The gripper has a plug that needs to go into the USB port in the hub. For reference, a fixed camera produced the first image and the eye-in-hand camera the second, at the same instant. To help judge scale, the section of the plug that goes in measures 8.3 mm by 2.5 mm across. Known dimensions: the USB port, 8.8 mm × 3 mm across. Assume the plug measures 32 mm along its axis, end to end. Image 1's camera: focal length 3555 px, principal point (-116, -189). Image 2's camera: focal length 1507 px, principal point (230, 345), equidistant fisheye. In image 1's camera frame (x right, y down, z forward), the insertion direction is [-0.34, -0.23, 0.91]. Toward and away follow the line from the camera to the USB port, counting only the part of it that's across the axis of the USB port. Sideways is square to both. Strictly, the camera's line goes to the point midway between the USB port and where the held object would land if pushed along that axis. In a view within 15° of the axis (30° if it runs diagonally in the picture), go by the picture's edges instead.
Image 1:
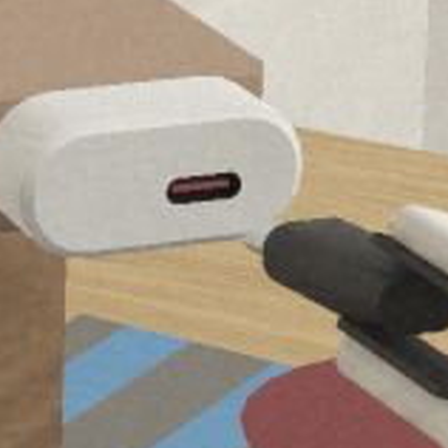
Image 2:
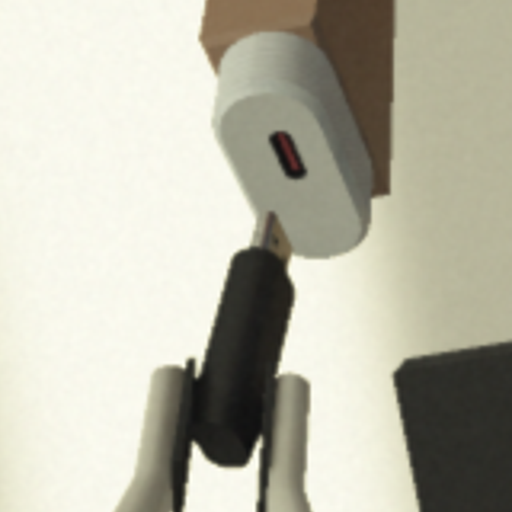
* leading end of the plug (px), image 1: (279, 235)
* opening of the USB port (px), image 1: (203, 188)
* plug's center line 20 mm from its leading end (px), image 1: (365, 278)
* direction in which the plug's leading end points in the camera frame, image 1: [-0.31, -0.10, 0.94]
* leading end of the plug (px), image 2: (275, 231)
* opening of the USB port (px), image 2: (288, 155)
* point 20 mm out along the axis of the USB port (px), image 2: (276, 266)
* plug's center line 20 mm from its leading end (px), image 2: (242, 361)
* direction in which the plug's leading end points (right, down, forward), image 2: [0.21, -0.79, 0.58]
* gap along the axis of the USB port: 15.3 mm
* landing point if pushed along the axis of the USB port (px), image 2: (284, 147)
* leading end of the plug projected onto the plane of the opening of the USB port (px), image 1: (216, 187)

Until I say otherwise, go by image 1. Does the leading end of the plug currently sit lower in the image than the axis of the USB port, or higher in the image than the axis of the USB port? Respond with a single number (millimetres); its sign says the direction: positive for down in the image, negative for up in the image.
-0.9

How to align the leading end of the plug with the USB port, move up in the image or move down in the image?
down

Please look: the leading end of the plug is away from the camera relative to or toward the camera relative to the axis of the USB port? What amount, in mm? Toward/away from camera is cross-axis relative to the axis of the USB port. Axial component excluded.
1.1 mm away

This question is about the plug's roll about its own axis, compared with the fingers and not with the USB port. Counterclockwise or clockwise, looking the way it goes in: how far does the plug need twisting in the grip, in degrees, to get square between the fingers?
clockwise, 20.7 degrees

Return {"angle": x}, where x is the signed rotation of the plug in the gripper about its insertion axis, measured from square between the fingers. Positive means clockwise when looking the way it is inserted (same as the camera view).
{"angle": -20.7}

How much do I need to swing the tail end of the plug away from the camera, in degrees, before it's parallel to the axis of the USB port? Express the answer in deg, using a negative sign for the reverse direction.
6.1

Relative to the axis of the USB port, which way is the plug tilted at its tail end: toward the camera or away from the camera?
toward

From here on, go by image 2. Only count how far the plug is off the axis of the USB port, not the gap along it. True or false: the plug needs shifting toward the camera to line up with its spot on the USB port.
False

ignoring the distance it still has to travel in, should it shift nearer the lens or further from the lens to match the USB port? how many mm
further from the lens, 1.3 mm
